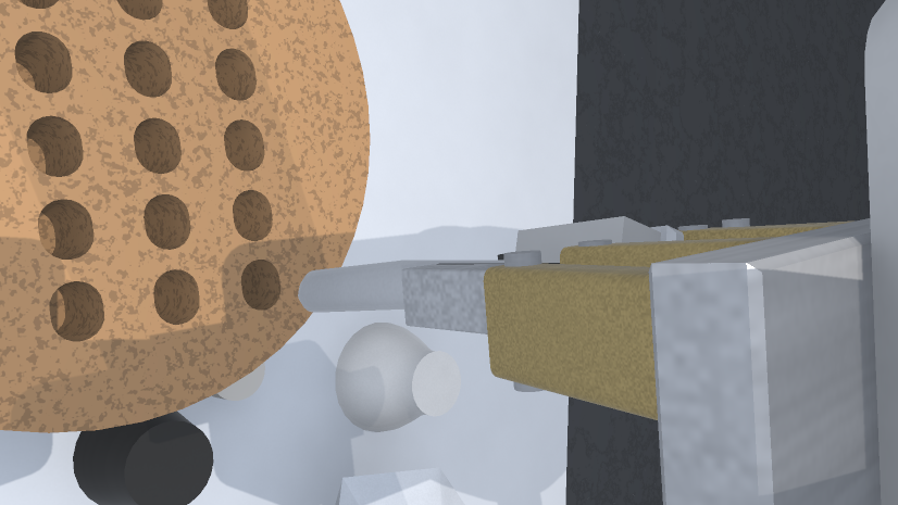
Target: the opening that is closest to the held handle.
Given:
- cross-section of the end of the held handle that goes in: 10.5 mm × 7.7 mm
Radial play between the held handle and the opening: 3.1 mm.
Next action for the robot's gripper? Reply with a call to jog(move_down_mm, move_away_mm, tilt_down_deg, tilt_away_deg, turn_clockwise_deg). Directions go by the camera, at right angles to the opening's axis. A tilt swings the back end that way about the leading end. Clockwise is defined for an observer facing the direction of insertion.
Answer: jog(1.2, -7.1, 2, 2, -20)
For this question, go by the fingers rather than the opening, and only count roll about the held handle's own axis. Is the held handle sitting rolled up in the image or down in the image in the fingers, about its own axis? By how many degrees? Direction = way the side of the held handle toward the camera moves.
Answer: 20.0° up
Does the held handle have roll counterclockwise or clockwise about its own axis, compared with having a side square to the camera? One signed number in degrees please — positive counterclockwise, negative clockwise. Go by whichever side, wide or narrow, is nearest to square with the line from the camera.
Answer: -15.8
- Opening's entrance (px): (177, 297)
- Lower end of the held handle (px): (306, 291)
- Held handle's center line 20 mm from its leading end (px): (351, 288)
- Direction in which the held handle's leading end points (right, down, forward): [-0.67, 0.06, 0.74]
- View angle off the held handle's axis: 30.0°
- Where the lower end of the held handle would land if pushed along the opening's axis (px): (199, 292)
